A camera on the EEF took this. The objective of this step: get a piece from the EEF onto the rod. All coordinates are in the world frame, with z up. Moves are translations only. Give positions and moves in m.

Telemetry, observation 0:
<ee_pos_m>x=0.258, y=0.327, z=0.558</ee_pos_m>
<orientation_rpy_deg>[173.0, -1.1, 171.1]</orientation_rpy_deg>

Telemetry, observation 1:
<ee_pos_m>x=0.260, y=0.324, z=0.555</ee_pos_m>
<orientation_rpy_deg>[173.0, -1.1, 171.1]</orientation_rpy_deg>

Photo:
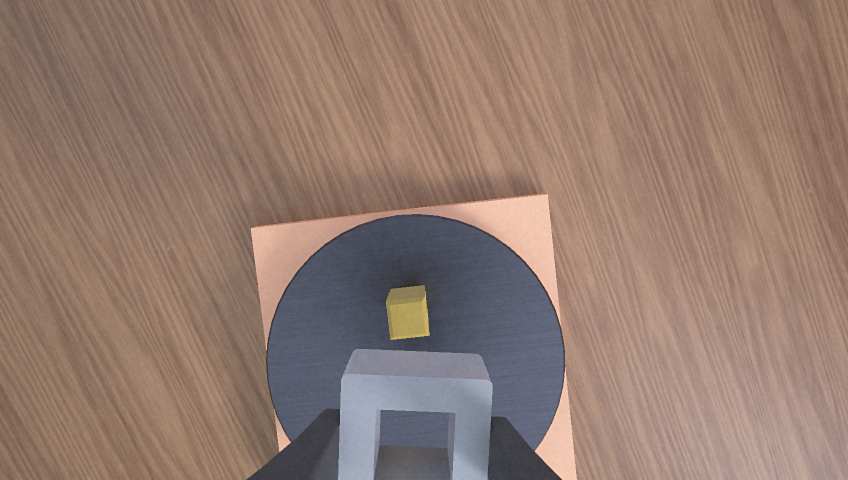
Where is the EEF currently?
x=0.260, y=0.324, z=0.555

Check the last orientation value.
[173.0, -1.1, 171.1]

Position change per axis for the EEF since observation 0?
x=0.002, y=-0.003, z=-0.003

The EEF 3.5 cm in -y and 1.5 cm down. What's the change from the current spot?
x=0.000, y=-0.035, z=-0.015
